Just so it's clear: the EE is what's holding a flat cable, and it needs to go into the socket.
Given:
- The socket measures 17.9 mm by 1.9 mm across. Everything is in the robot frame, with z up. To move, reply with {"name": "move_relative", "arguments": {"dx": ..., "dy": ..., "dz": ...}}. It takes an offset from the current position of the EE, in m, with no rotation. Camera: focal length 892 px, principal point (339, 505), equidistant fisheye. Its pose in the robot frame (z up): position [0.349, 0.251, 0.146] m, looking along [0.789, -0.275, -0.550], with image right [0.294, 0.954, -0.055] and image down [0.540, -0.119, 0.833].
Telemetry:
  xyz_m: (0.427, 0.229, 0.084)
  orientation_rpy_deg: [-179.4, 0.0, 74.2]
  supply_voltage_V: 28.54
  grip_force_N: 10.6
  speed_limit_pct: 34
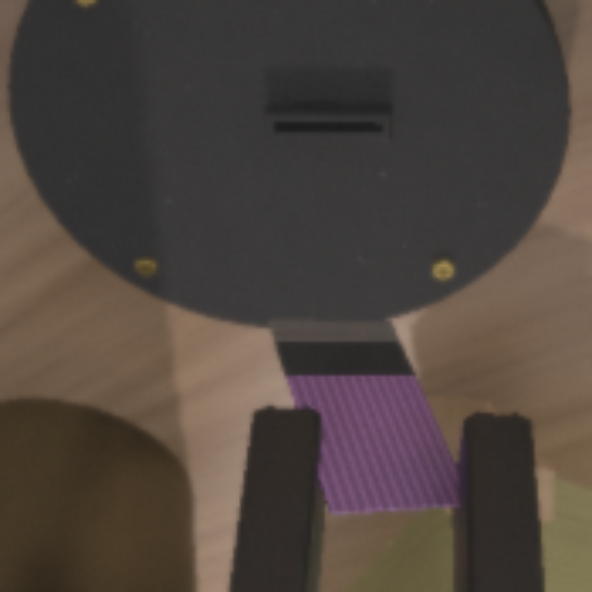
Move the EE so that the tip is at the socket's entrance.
{"name": "move_relative", "arguments": {"dx": 0.001, "dy": -0.004, "dz": -0.049}}
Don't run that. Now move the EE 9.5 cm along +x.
{"name": "move_relative", "arguments": {"dx": 0.095, "dy": 0.000, "dz": 0.000}}
